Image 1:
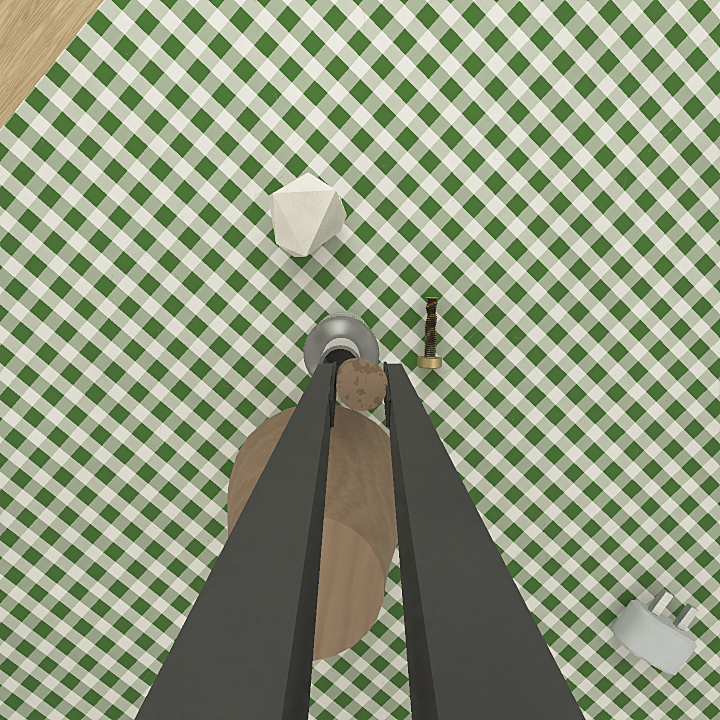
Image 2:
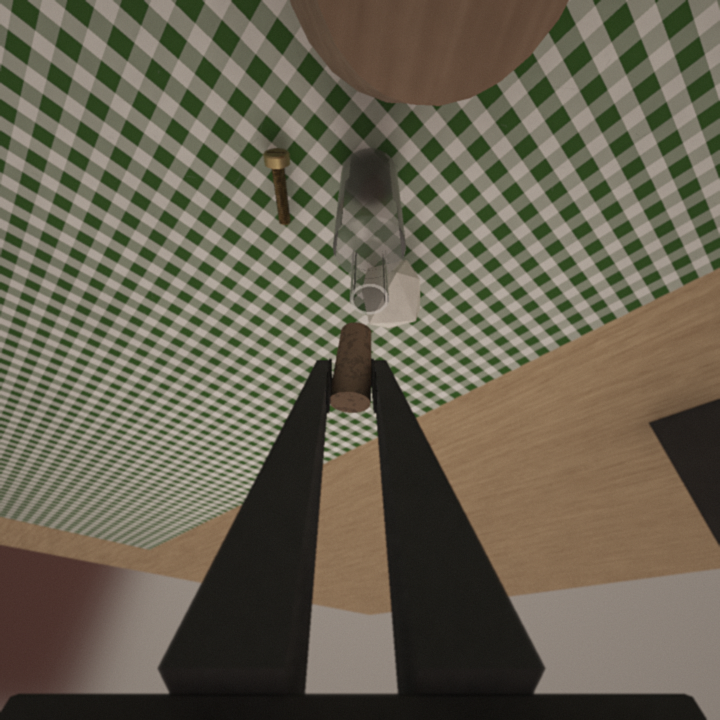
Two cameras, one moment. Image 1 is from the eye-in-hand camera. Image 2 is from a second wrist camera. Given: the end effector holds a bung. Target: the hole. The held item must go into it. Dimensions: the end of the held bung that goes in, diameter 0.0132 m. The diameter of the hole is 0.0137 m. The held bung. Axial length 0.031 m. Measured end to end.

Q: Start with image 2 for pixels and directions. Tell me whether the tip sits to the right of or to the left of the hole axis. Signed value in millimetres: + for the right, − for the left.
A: -5.1
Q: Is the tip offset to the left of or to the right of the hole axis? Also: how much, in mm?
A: 5.1 mm left
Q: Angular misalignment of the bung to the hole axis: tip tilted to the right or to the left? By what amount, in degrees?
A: 3 deg right
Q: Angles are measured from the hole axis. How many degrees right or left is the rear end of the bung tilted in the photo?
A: 3° left.
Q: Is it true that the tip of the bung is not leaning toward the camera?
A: No
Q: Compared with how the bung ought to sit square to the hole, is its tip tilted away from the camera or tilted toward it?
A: Toward it
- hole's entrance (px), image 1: (340, 366)
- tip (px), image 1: (354, 375)
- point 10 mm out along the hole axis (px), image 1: (339, 370)
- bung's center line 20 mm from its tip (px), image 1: (359, 381)
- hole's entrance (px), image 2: (369, 299)
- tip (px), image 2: (356, 332)
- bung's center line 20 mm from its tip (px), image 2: (352, 375)
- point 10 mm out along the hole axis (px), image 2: (369, 315)
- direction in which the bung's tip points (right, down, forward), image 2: [0.08, -0.80, 0.60]
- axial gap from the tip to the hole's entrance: 20.0 mm
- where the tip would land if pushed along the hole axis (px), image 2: (357, 299)
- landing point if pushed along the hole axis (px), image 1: (353, 366)
